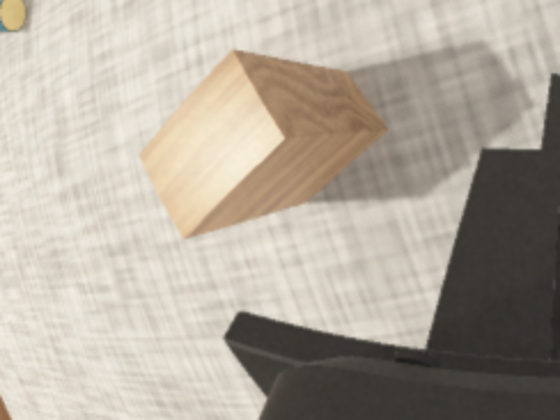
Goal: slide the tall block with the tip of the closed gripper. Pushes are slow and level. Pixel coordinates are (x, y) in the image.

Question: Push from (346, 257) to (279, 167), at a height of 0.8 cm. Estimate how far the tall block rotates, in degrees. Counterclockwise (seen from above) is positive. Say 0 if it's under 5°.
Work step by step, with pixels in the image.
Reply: In the image, it goes mostly up.
The center of mass is at (273, 143). Projected to the push's height, it's at (313, 139).
The push's line passes left of the center of mass.
Pushing up, left of the center of mass, turns it clockwise.
Answer: -39
